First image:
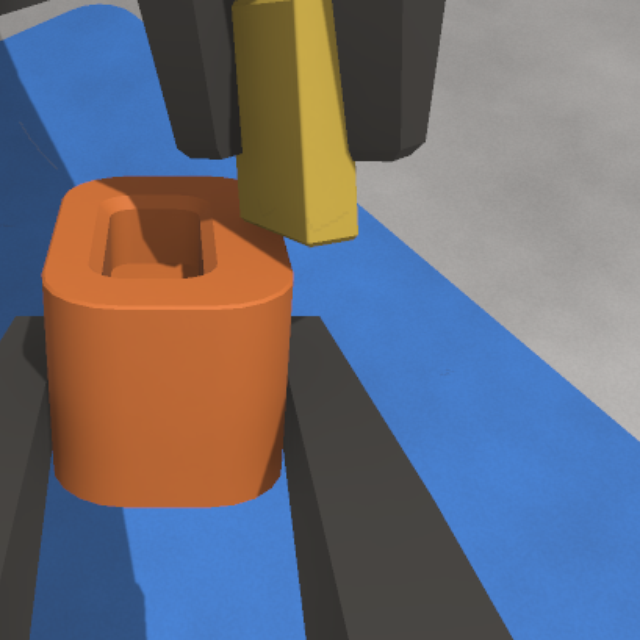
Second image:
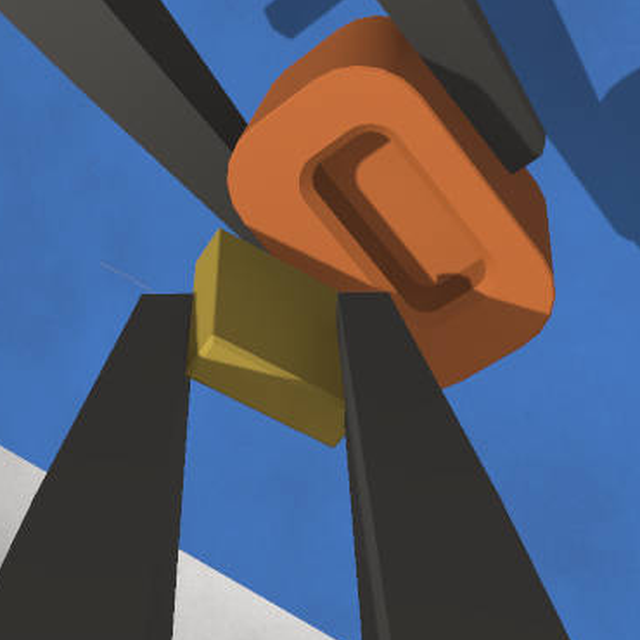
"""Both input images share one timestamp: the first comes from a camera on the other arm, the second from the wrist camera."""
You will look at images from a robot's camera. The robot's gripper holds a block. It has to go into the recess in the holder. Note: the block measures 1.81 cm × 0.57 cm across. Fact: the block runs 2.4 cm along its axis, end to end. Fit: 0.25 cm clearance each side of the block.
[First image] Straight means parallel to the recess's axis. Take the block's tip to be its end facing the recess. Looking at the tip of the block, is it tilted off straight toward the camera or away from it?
Toward

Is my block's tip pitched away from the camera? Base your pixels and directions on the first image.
No.

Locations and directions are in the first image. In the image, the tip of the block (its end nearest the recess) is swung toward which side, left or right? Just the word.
right

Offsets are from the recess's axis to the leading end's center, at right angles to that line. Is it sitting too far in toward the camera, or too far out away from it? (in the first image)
Too far in toward the camera

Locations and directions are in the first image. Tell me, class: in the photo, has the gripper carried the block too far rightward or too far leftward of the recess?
It has carried it too far rightward.

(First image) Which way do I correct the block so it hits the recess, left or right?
left
